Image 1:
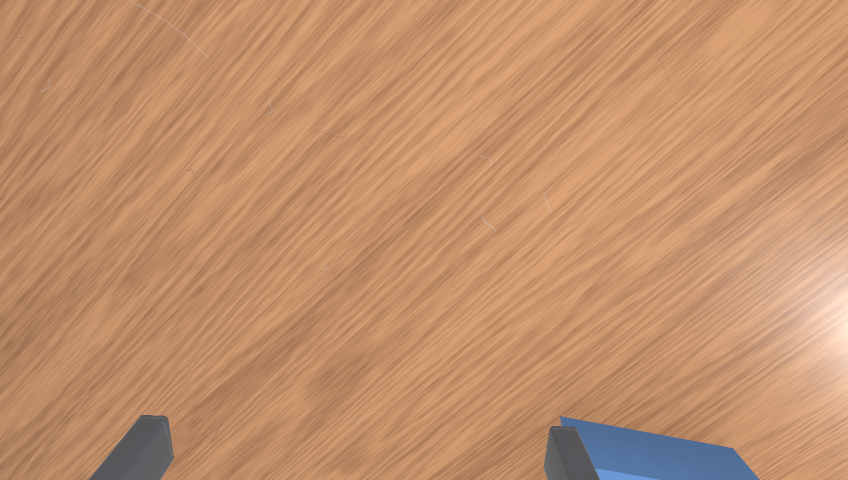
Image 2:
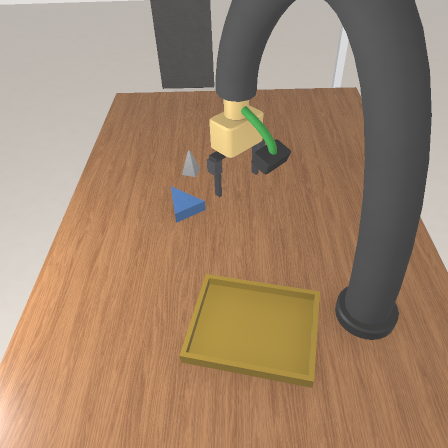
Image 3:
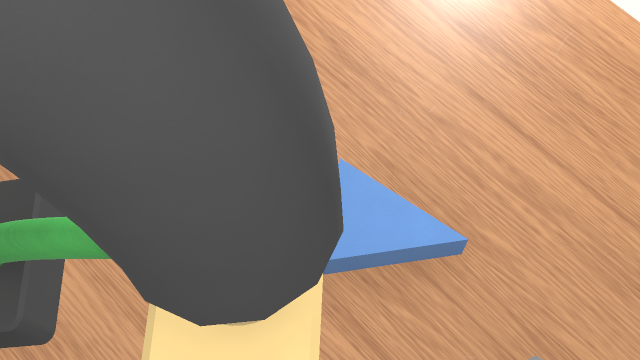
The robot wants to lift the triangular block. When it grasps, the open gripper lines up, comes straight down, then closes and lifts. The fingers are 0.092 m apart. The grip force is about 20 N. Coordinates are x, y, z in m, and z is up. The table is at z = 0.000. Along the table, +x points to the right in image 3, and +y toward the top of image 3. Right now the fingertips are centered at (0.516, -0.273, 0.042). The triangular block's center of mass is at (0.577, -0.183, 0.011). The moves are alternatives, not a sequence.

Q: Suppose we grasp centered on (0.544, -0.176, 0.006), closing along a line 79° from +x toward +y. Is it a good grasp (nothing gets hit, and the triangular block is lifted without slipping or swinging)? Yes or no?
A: No

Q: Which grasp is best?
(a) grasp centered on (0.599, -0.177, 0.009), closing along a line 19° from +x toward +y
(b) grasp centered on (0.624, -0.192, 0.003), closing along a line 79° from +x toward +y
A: (b)

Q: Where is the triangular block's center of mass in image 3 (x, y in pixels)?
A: (372, 226)
